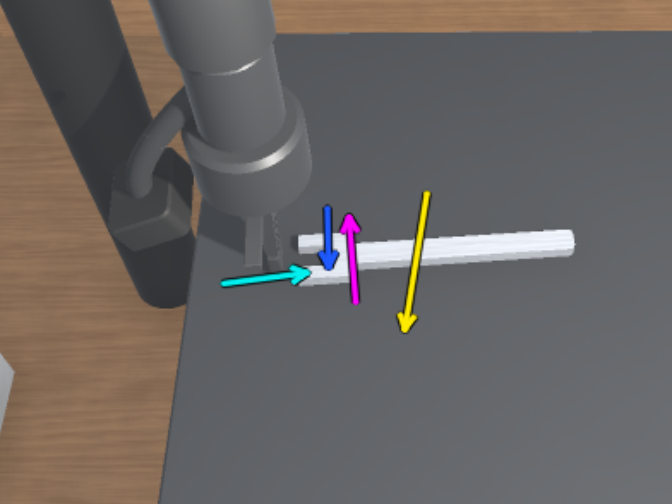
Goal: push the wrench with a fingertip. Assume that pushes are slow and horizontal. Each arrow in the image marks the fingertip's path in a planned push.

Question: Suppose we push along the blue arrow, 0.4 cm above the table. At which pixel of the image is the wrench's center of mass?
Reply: [424, 252]

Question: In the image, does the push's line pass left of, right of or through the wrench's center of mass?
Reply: Left of it

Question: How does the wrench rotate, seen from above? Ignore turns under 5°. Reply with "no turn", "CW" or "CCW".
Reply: CCW
